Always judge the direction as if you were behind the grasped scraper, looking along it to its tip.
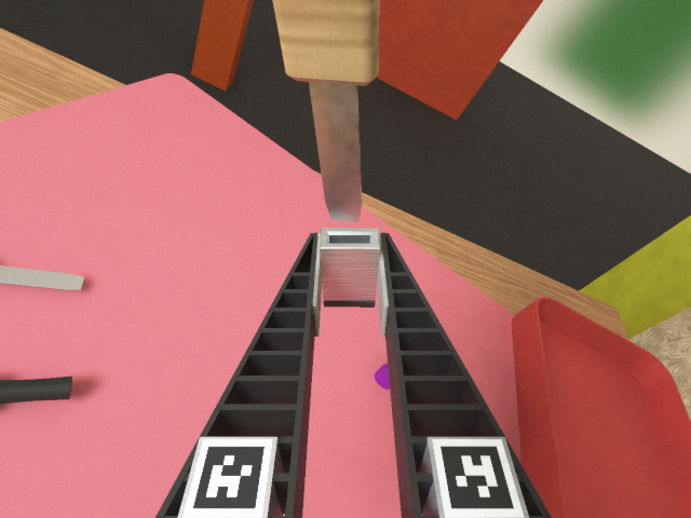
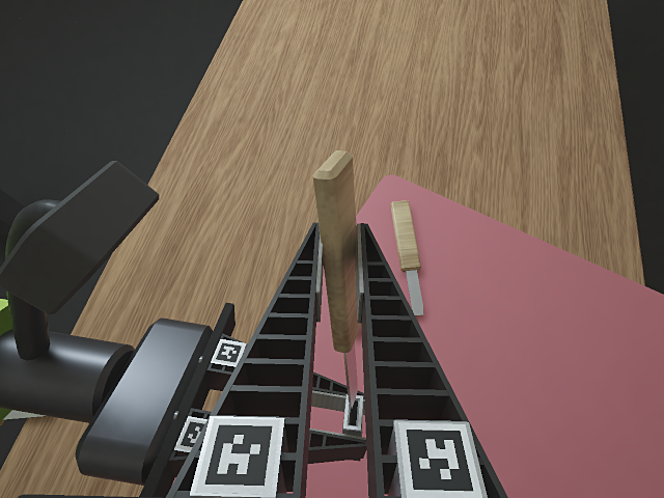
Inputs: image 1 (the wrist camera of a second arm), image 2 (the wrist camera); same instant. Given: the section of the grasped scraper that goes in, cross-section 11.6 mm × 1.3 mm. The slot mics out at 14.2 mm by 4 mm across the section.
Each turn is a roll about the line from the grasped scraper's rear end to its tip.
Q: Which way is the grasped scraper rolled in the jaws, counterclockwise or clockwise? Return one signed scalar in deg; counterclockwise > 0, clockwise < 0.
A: -19
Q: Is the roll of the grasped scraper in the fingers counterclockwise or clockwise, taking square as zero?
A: Clockwise
